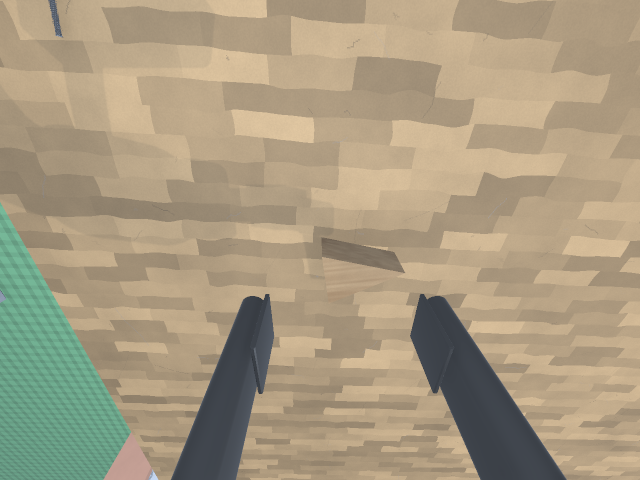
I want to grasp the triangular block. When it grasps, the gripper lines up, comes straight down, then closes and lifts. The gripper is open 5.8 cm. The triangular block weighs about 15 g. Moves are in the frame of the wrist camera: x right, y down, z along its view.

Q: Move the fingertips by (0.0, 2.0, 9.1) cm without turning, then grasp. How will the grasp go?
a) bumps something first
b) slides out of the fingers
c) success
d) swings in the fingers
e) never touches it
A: e

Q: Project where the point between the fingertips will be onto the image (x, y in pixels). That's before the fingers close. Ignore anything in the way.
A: (332, 306)

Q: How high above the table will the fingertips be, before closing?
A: 1.0 cm

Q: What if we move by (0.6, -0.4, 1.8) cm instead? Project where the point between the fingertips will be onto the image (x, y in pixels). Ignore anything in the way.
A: (352, 295)

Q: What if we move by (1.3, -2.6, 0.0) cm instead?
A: (375, 250)

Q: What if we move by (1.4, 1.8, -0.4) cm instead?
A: (380, 365)

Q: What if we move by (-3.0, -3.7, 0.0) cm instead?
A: (269, 225)

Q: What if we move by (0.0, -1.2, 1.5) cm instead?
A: (340, 279)

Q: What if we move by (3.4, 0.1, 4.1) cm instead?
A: (396, 296)

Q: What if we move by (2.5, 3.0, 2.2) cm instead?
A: (388, 363)

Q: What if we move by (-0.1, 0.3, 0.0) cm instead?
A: (342, 324)
